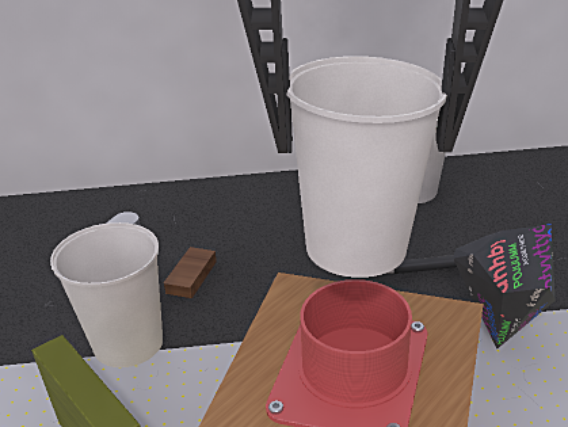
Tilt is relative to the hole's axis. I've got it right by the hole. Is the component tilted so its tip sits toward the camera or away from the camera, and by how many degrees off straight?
Tip toward the camera, 2°

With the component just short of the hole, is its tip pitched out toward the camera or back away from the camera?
Out toward the camera

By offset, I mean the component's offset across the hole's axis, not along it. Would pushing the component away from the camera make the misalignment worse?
Yes

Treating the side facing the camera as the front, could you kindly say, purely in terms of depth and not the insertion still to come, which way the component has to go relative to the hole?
Toward the front

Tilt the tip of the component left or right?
Right

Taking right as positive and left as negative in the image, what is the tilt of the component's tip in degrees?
-2°

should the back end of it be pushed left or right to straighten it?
left
